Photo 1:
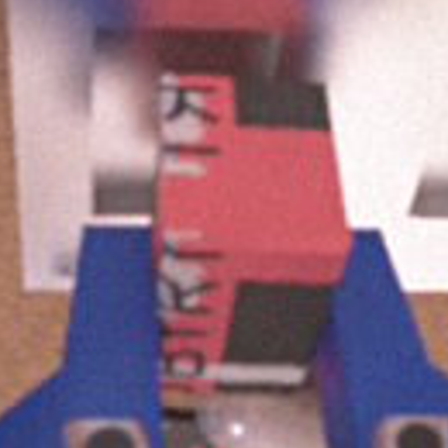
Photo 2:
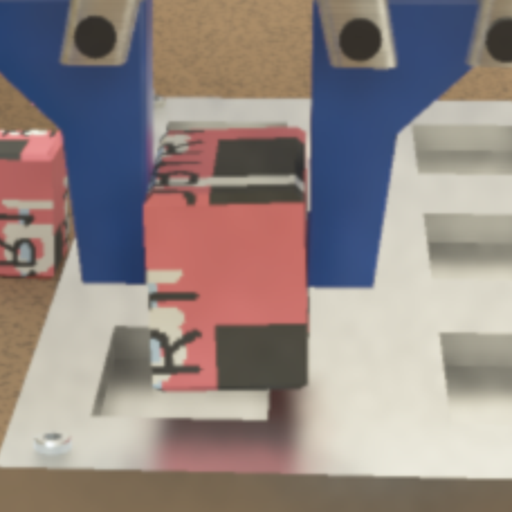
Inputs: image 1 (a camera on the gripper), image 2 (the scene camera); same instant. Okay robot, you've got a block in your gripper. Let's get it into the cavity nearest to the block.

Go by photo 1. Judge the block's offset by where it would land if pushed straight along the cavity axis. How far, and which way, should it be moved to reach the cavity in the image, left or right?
5.4 mm left
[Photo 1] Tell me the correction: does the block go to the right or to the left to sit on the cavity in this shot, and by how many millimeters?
To the left, 5.4 millimeters
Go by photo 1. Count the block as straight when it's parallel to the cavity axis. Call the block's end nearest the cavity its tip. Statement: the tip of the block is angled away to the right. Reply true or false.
true
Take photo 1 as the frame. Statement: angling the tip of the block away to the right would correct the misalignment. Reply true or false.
false
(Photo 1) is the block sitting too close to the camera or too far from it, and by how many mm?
too far from the camera, 2.5 mm
